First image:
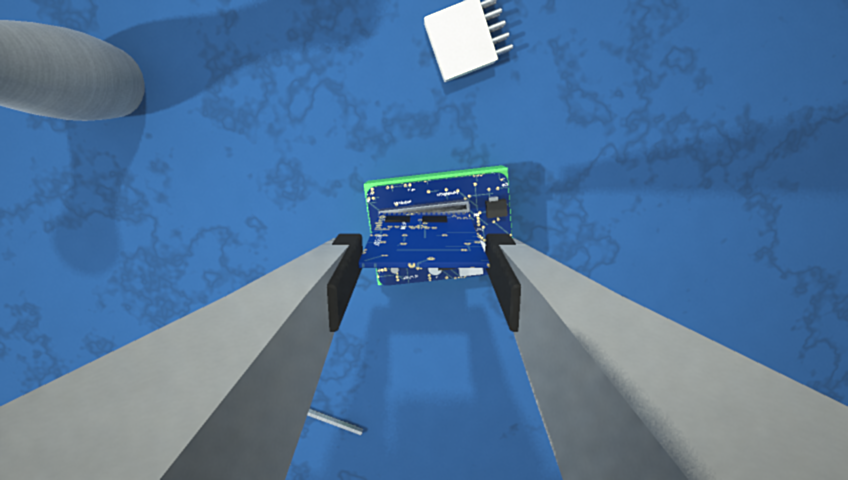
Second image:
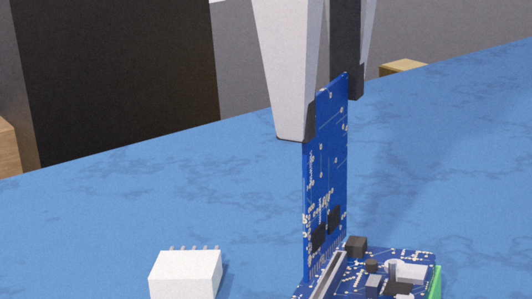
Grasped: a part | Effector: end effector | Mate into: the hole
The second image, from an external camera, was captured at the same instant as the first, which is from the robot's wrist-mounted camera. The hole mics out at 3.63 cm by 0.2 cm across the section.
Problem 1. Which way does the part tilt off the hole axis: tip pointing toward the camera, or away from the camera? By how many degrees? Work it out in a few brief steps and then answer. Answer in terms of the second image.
If it were straight, the part would be seen about 61° from end-on
It's seen about 60° from end-on
Its tail end leans 61 - 60 = 1° toward the camera, so its tip points away from the camera
Answer: Away, 1 deg
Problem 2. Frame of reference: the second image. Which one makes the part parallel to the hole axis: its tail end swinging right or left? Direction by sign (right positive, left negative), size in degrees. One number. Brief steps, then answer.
Tip at (326, 258)
50 mm back along its center line: (326, 125)
If it were straight, that would be at (319, 124)
The difference has a component of 6.9 px right
At about 3.05 px/mm, that's 6.9 / 3.05 = 2.3 mm
Its tail end leans asin(2.3 / 50) = 3° that way, so its tip points left
Answer: -3
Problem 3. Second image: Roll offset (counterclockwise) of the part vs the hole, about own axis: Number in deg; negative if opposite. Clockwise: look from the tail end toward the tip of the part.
-7
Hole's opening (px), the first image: (424, 211)
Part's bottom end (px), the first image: (423, 214)
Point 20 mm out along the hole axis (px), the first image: (423, 220)
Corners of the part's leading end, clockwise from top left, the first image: (380, 212), (467, 212), (467, 216), (380, 216)
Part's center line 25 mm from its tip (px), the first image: (423, 229)
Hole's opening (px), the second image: (327, 275)
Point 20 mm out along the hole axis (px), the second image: (324, 225)
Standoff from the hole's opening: 7.1 mm
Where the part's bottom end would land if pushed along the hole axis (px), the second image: (327, 275)
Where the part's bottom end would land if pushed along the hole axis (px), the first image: (424, 211)
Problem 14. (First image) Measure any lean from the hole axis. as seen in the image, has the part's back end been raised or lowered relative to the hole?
it's been lowered.
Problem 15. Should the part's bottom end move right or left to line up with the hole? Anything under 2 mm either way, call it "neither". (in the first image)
neither
